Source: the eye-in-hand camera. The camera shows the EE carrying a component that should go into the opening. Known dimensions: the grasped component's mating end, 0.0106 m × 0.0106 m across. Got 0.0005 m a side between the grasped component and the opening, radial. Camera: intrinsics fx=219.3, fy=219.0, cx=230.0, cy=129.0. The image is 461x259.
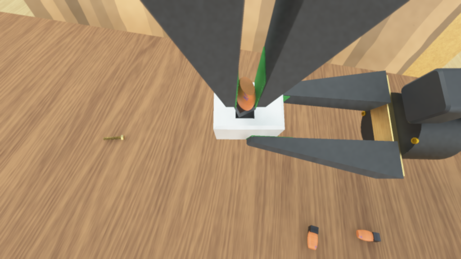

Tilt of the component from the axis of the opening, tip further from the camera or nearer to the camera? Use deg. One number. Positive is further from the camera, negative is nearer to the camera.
-0.1
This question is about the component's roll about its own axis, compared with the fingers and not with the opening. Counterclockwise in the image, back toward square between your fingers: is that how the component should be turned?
No
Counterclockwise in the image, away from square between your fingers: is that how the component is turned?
Yes
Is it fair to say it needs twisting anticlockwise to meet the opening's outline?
No
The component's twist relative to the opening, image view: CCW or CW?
CCW
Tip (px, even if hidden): [243, 106]
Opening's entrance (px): [244, 109]
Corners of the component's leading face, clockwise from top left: [231, 102], [246, 95], [254, 109], [239, 117]
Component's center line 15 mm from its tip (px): [245, 96]
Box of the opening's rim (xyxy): [235, 100, 254, 118]
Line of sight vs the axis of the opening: 18.3°
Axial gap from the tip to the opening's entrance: 7.8 mm
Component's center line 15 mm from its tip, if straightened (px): [244, 96]
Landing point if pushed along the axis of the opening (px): [242, 110]
